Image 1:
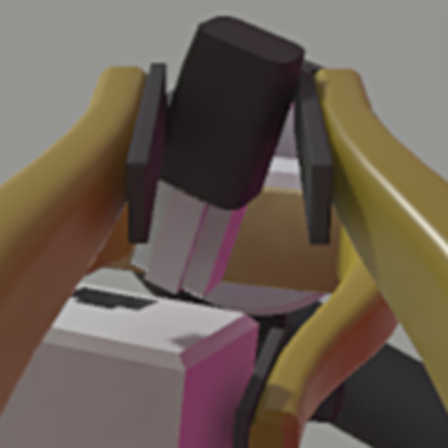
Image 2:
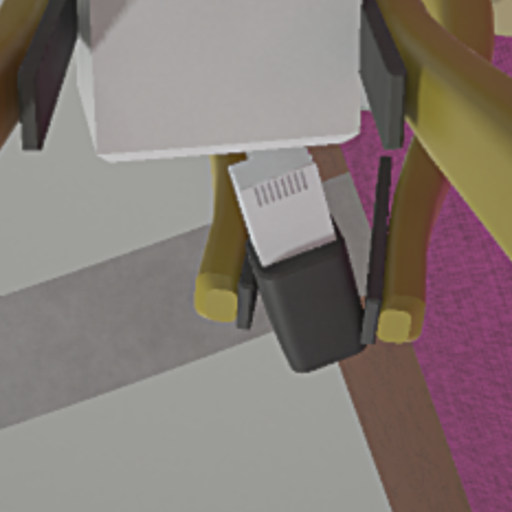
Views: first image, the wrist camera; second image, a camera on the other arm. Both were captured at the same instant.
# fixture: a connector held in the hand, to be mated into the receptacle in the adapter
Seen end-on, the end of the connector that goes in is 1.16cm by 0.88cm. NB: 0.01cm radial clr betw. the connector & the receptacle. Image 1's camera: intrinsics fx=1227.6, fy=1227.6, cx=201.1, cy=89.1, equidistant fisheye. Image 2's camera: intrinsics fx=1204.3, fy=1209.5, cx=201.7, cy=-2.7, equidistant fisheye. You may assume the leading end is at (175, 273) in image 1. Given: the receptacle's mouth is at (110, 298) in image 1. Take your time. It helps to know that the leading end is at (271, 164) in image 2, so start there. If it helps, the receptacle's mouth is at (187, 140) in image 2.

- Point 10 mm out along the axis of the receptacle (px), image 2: (189, 209)

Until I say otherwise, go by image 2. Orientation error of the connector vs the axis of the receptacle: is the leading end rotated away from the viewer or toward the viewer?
Toward

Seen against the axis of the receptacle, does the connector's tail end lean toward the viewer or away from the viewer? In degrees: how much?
Away, 15°
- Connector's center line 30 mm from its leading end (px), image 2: (314, 311)
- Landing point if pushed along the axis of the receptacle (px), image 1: (171, 323)
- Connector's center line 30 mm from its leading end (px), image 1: (237, 84)

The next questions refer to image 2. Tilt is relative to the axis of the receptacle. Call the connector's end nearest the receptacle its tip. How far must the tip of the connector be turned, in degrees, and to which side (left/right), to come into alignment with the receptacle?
14 degrees, right

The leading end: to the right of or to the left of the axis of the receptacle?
Right

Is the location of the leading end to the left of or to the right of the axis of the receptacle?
Right
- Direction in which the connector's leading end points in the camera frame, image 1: [-0.28, 0.90, 0.34]

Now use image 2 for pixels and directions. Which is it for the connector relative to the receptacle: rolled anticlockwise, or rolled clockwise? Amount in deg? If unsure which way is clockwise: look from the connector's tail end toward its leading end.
Clockwise, 1°
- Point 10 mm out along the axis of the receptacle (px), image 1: (115, 234)
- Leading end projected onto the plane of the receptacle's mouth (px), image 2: (270, 115)

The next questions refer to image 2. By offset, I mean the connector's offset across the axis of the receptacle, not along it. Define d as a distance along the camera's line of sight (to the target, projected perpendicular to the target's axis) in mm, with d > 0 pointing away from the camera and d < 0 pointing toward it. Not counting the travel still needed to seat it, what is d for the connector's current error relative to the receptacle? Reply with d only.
10.1
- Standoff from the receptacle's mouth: 7.4 mm

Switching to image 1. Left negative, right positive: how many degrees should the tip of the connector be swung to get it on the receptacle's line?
11°

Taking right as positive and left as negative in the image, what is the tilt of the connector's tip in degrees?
-11°
